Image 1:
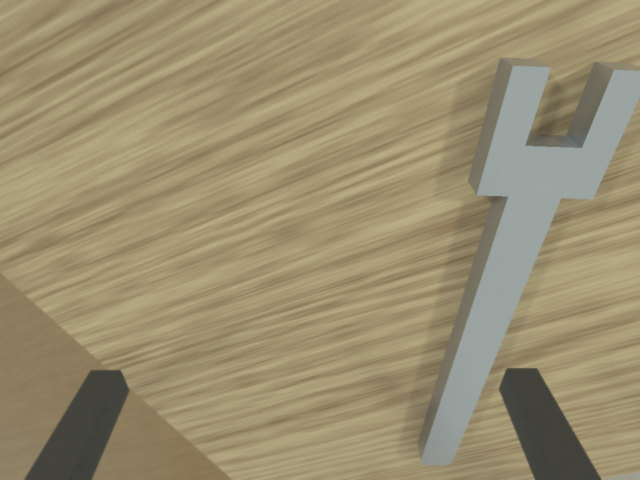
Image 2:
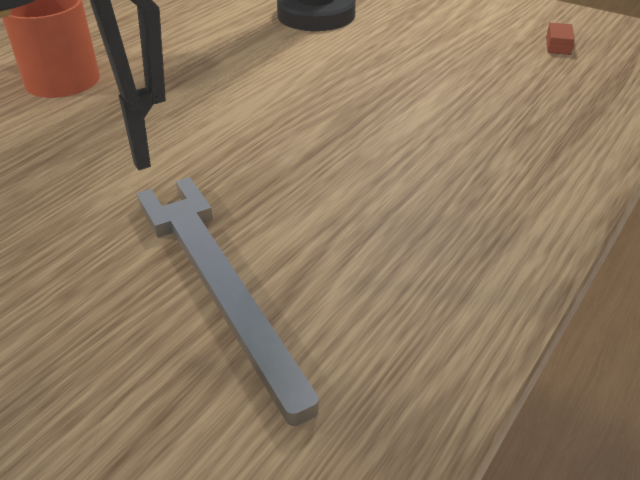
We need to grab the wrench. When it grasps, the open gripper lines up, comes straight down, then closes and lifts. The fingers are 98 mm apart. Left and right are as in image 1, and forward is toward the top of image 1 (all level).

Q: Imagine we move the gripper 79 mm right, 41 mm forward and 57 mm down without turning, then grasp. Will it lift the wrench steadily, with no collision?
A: No.
